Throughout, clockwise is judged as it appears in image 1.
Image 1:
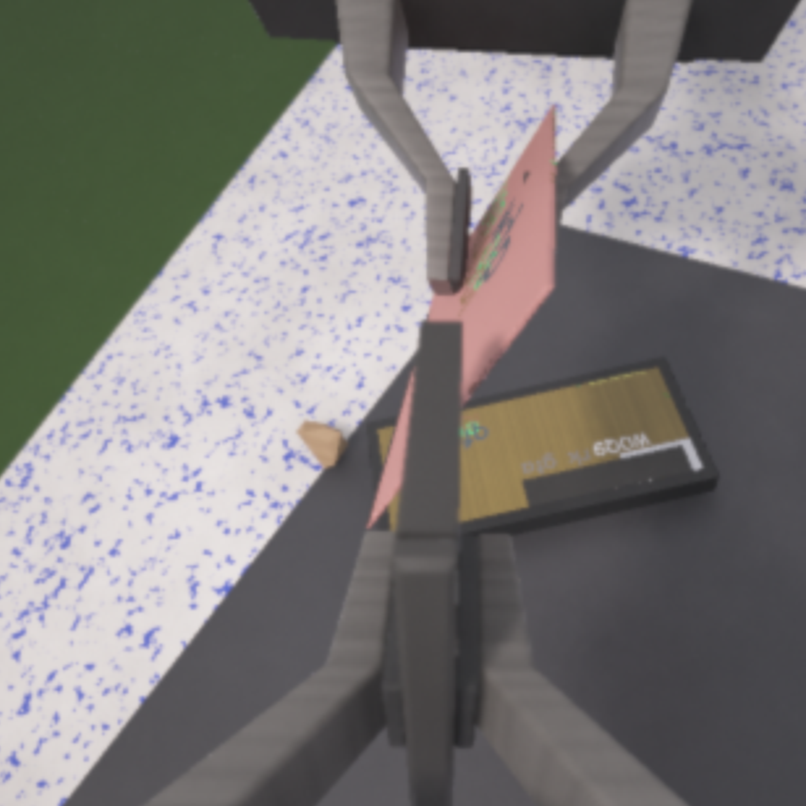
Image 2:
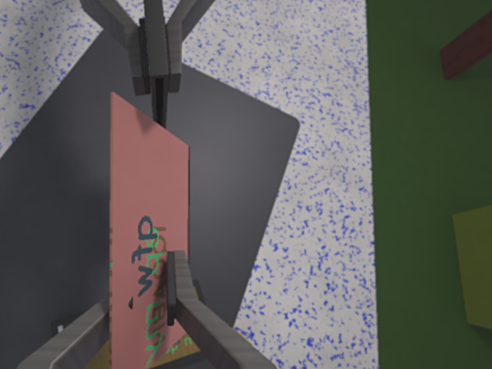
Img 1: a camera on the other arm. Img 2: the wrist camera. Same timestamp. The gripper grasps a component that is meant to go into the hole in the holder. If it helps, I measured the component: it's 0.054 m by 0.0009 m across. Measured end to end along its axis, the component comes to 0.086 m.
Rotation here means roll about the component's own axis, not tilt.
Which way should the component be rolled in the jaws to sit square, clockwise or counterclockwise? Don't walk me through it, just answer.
Counterclockwise
